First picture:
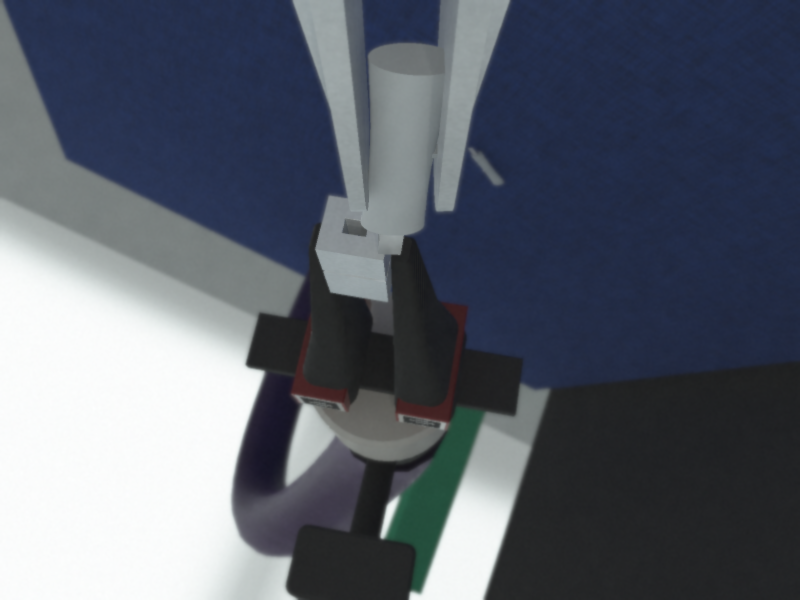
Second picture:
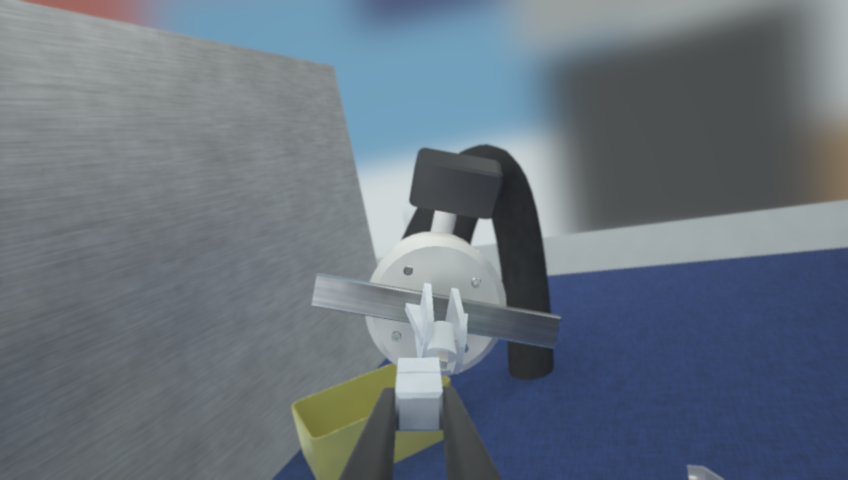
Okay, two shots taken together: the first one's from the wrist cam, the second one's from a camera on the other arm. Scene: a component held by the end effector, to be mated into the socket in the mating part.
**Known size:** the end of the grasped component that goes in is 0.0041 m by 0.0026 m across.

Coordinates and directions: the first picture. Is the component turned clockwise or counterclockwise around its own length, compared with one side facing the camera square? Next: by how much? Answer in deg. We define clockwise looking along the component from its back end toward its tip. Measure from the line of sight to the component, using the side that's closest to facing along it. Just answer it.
7° counterclockwise

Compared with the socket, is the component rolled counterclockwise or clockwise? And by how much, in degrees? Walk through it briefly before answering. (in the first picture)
Across its tip, its midline runs from (377, 247) to (400, 248)
Matched to the socket, that would run from (378, 246) to (400, 250)
So it's rolled about 11° counterclockwise
=> 11° counterclockwise

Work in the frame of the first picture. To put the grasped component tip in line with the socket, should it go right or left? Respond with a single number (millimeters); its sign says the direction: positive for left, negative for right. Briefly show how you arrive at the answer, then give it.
Tip at (389, 248), socket at (355, 227)
Gap along the axis ≈ 0.4 mm
Pushed straight in, it lands at (389, 249)
Its miss has a component of 30.2 px right
Scale that way ≈ 5.5 px/mm
Offset = 30.2 / 5.5 = 5.5 mm
=> 5.5

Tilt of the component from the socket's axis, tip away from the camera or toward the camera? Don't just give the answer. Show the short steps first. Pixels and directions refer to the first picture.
If it were straight, the component would be seen about 24° from end-on
It's seen about 28° from end-on
Its back end leans 28 - 24 = 4° away from the camera, so its tip points toward the camera
=> Toward

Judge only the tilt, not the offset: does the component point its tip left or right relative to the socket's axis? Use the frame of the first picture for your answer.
Left

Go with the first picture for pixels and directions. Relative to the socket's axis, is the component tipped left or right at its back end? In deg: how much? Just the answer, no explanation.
6° right

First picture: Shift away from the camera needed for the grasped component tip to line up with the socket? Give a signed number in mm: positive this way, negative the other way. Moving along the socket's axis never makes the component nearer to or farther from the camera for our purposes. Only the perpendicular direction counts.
5.3
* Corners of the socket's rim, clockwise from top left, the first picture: (345, 218), (369, 222), (365, 236), (342, 232)
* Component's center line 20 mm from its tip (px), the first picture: (397, 186)
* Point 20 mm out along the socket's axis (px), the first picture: (344, 170)
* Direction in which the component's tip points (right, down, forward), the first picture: [-0.08, 0.40, 0.91]
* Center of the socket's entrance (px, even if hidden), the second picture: (418, 374)
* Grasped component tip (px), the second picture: (440, 364)
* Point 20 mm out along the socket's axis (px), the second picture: (418, 350)
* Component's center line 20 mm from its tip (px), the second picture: (442, 345)
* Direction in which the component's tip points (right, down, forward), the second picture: [-0.07, 0.07, -0.99]
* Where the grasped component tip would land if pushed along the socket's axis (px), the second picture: (440, 364)
